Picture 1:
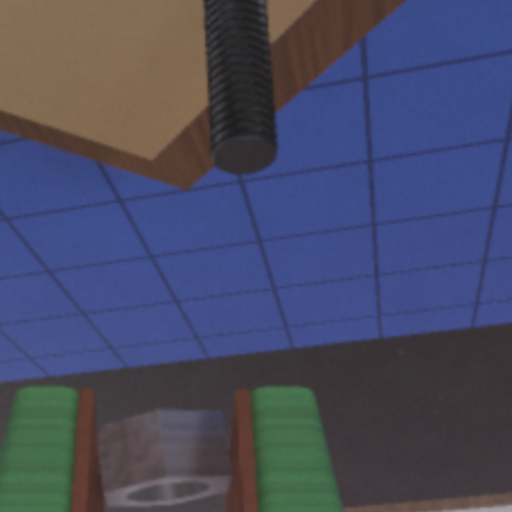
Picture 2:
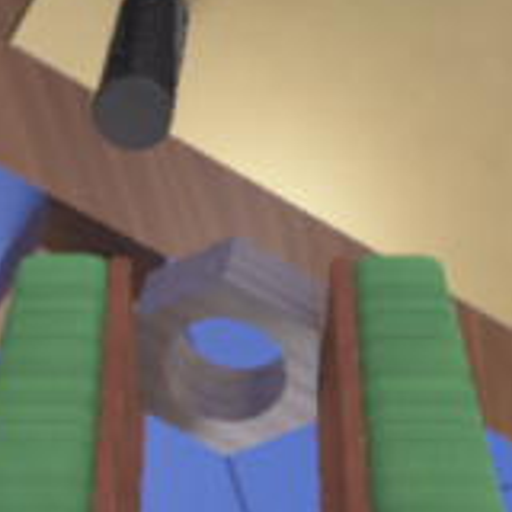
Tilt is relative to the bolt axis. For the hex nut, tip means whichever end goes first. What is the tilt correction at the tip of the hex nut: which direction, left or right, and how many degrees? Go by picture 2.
Left, 6.0°
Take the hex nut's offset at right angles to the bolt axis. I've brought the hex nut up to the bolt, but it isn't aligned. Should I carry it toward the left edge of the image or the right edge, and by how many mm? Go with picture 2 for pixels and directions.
The left edge, 10.7 mm
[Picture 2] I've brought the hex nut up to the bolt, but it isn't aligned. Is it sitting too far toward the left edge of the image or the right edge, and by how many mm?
The right edge, 10.7 mm
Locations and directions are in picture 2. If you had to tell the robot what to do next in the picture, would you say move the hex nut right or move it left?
I'd say move it left.
